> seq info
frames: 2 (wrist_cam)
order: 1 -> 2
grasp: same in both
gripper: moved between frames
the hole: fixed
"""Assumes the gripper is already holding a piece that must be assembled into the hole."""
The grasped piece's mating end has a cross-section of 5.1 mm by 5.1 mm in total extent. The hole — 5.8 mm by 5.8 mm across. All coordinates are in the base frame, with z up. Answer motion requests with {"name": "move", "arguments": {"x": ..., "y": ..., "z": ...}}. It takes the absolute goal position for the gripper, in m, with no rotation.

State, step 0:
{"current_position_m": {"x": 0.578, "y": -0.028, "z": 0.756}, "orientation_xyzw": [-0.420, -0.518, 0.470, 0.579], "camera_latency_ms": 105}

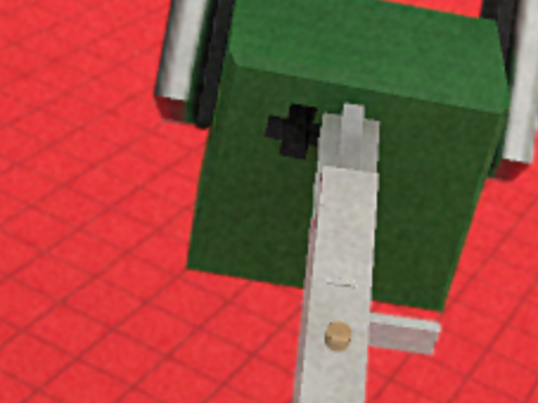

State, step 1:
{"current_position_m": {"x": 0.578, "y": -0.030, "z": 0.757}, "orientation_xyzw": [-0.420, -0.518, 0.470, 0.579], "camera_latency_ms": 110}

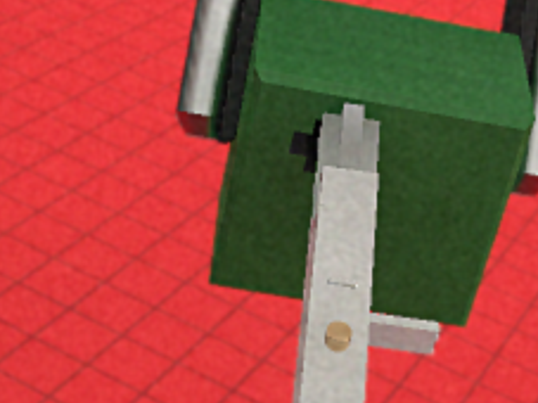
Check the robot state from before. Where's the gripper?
{"x": 0.578, "y": -0.030, "z": 0.757}
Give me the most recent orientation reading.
[-0.420, -0.518, 0.470, 0.579]
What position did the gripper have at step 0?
{"x": 0.578, "y": -0.028, "z": 0.756}
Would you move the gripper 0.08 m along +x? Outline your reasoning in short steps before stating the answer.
Now at {"x": 0.578, "y": -0.030, "z": 0.757}
Move by {"x": 0.080, "y": 0.000, "z": 0.000}
x: 0.578 + 0.080 = 0.658
y: -0.030 + 0.000 = -0.030
z: 0.757 + 0.000 = 0.757
Final answer: {"name": "move", "arguments": {"x": 0.658, "y": -0.030, "z": 0.757}}
